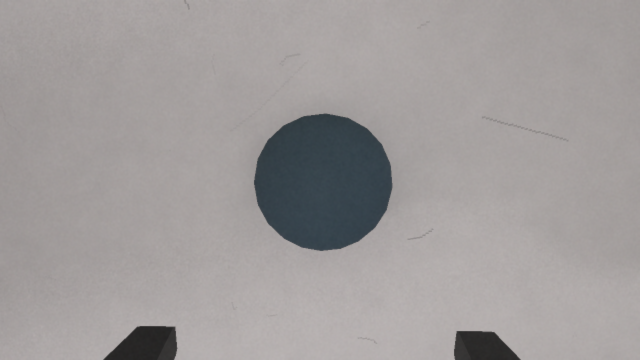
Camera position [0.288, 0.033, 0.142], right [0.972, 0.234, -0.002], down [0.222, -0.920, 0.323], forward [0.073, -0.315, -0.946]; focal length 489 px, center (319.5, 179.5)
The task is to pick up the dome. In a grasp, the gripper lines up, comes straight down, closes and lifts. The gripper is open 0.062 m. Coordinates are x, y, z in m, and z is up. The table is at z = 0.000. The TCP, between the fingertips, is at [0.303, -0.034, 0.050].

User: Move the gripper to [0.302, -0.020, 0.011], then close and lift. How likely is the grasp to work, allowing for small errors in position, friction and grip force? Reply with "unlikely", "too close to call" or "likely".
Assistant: too close to call

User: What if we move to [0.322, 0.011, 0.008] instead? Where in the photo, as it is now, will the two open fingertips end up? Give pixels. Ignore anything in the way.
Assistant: [308, 121] and [530, 125]

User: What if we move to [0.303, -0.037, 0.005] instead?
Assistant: [215, 254] and [413, 257]
